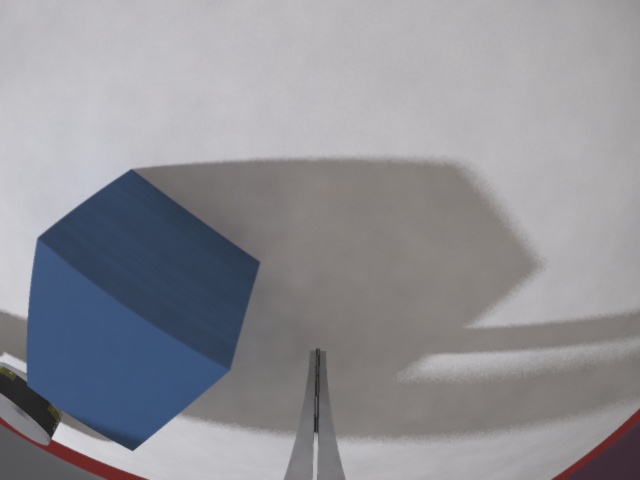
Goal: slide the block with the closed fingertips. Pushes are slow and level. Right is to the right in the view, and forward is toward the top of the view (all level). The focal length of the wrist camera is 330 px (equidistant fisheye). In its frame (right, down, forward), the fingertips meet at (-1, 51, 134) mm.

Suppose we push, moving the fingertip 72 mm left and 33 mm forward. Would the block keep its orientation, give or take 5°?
No.

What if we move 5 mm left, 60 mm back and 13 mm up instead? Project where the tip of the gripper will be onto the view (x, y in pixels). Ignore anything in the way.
(308, 445)

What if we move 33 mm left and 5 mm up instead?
(240, 365)

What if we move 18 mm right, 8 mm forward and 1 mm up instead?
(360, 350)

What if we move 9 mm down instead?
(318, 345)
